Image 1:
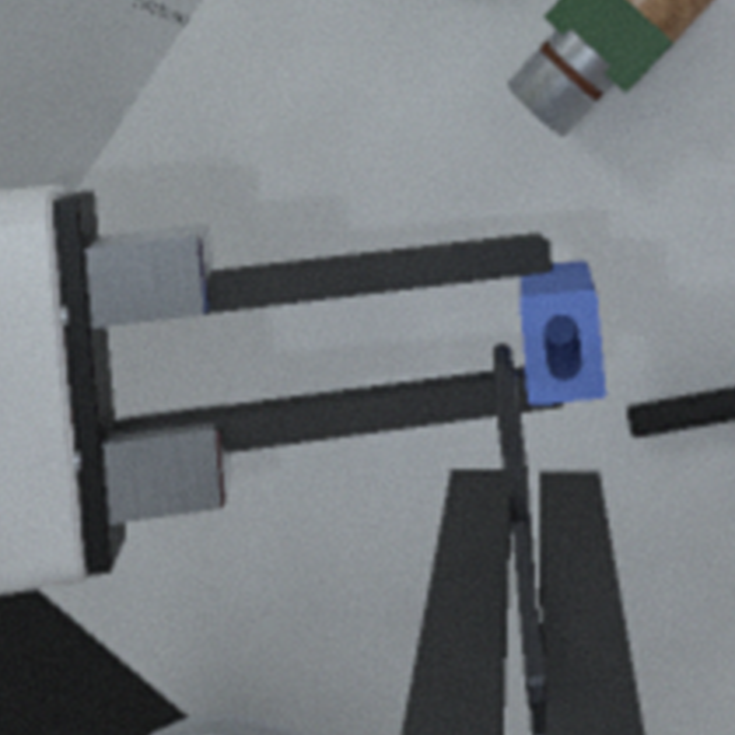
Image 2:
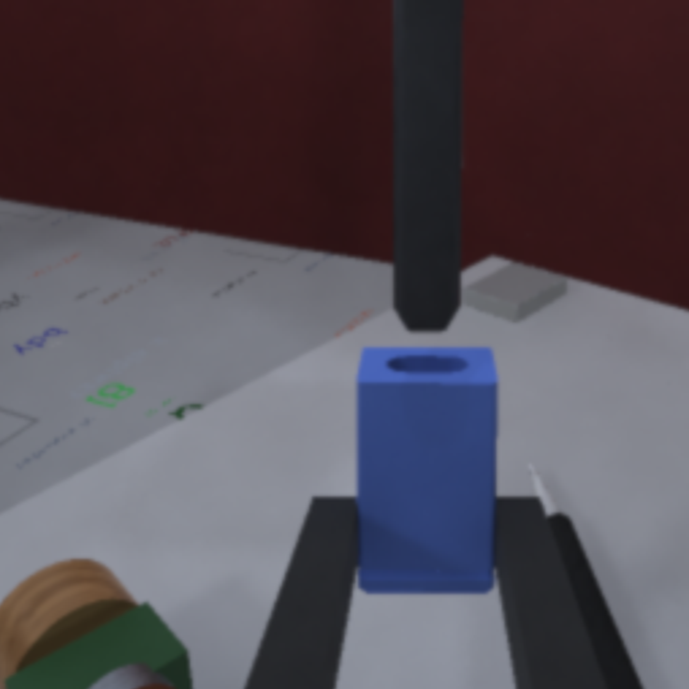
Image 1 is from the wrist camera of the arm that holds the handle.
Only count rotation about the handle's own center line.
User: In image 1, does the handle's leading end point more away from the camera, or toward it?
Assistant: Away
